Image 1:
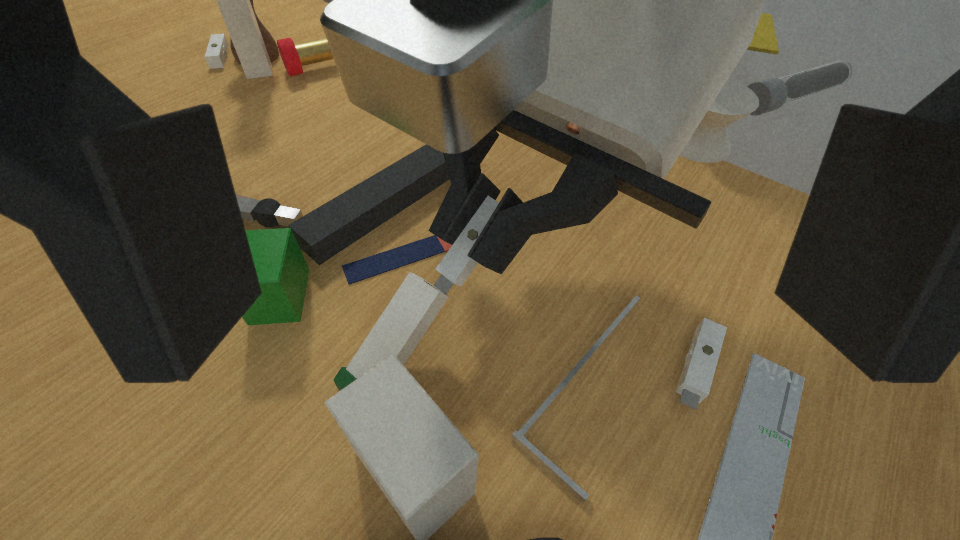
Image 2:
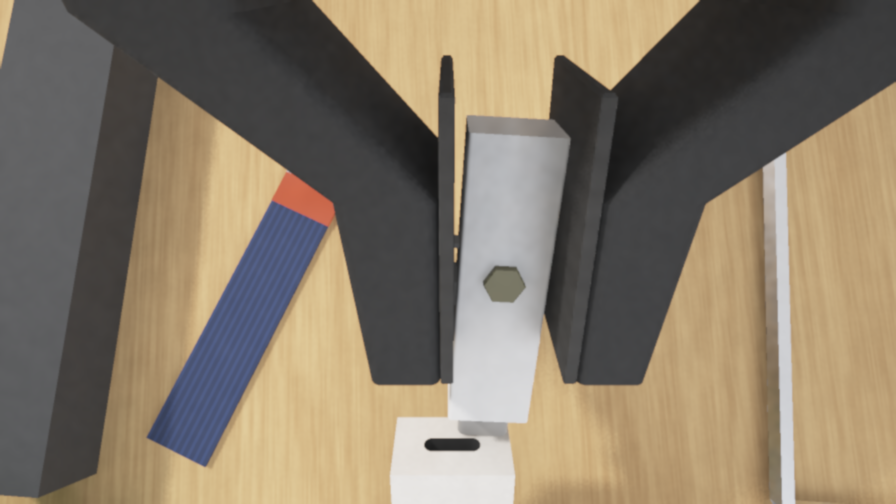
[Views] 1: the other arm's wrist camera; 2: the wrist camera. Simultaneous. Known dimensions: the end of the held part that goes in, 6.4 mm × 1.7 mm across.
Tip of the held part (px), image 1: [439, 289]
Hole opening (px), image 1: [429, 284]
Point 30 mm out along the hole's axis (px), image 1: [473, 217]
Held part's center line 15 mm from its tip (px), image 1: [462, 257]
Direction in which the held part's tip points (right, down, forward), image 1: [-0.58, 0.81, 0.03]
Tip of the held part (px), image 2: [481, 430]
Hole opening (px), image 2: [452, 444]
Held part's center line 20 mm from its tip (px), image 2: [496, 295]
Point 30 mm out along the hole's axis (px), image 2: [453, 218]
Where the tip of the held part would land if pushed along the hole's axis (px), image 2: [481, 432]
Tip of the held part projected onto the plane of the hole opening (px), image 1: [439, 290]
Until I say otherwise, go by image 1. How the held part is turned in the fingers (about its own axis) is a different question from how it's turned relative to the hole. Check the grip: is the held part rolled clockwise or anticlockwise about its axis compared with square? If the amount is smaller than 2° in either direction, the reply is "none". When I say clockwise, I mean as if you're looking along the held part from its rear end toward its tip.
none
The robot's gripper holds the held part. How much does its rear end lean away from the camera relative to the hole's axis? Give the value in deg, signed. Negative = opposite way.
-3
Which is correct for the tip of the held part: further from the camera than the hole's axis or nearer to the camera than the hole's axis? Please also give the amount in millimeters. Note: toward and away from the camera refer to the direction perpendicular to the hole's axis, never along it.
0 mm
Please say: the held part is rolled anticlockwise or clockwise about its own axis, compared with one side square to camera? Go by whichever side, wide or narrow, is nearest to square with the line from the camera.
Clockwise
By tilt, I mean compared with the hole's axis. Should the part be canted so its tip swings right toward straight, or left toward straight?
Right
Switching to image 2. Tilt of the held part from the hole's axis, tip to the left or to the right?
Left
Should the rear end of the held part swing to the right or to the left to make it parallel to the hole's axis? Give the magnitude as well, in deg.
3° left
